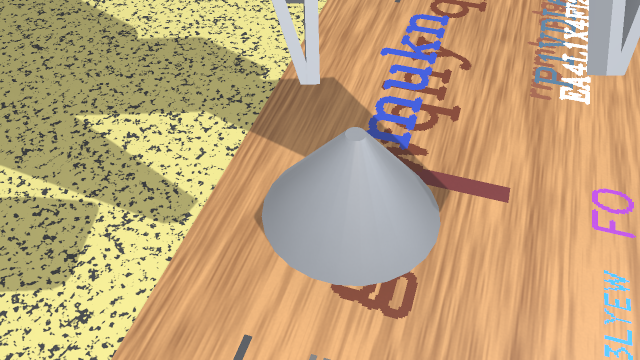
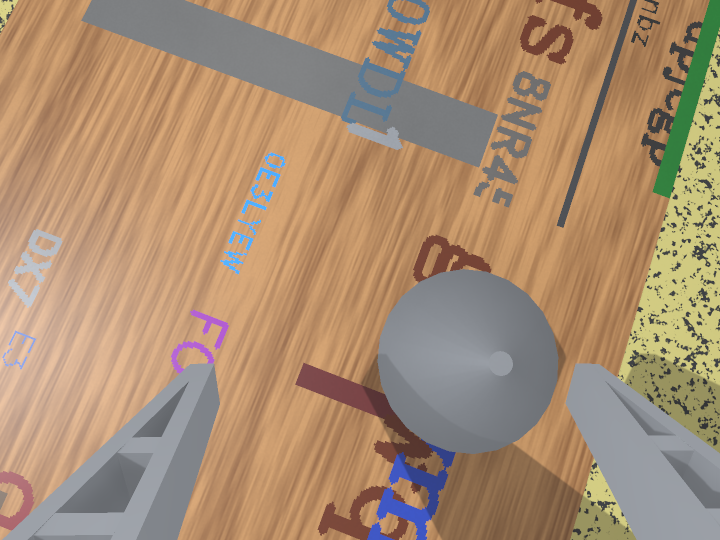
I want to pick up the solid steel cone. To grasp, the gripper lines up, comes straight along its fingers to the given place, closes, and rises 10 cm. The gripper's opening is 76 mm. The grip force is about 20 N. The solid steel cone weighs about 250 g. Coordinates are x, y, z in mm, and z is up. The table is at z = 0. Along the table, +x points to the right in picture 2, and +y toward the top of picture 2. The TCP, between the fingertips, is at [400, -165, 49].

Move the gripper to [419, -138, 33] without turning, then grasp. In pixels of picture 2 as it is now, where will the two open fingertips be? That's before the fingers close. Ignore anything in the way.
[313, 267] and [609, 268]

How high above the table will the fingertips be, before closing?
33 mm

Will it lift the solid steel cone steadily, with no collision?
No.
